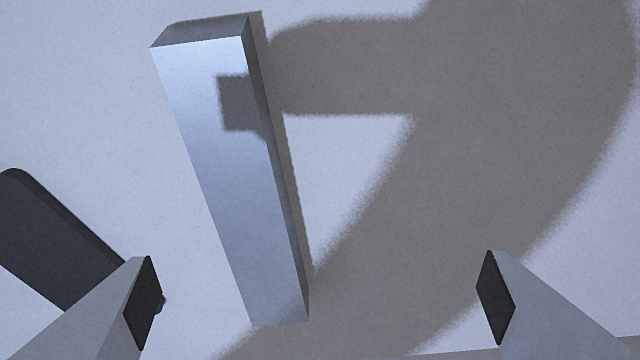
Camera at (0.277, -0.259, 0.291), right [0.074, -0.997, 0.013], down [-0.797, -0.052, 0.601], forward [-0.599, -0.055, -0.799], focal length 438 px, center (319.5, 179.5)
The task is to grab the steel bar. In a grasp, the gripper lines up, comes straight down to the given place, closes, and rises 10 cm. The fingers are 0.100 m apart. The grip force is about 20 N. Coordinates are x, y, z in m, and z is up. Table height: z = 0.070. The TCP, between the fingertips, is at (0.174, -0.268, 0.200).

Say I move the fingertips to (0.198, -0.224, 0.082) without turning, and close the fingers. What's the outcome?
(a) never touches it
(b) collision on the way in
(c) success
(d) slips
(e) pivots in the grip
e

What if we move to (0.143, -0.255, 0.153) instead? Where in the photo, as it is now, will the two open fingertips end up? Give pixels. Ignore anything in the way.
(169, 236) and (398, 233)

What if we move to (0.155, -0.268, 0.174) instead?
(183, 253) and (445, 249)

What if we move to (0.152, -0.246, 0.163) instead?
(137, 237) and (385, 233)

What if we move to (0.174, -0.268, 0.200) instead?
(158, 274) and (481, 269)
